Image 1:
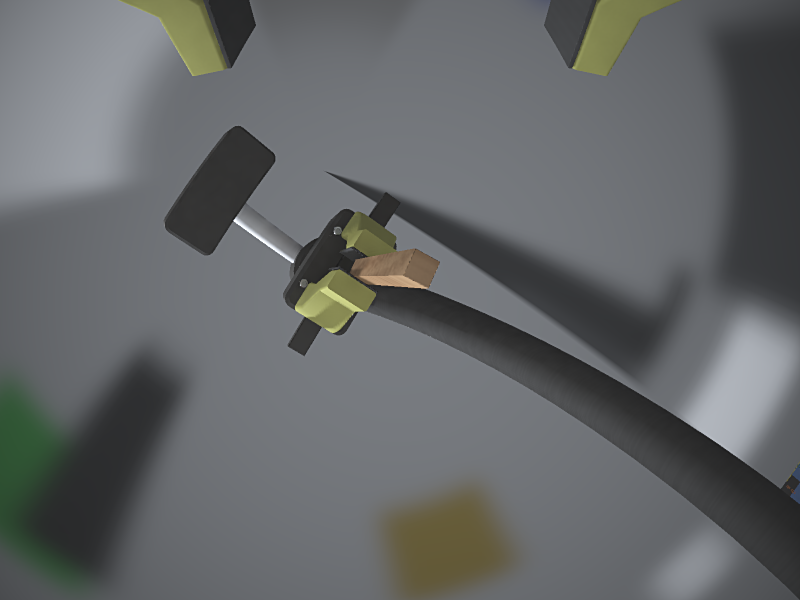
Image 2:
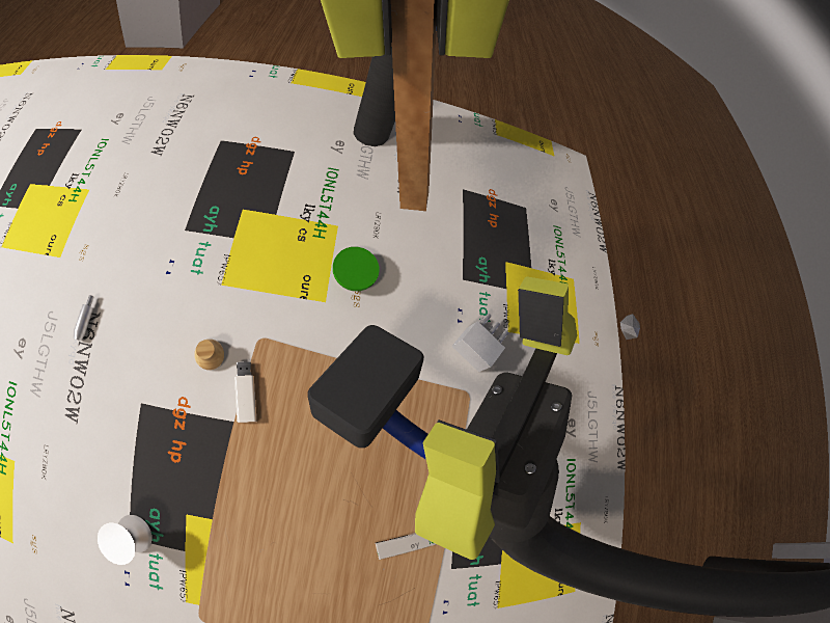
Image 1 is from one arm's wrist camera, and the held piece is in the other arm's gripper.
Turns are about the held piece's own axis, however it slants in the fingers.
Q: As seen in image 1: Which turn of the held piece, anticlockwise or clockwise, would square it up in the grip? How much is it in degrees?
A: clockwise, 7 degrees
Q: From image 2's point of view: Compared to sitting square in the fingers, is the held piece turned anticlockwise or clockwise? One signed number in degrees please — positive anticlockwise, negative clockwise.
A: -7
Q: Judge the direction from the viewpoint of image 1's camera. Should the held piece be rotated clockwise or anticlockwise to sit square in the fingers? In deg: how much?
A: clockwise, 7 degrees
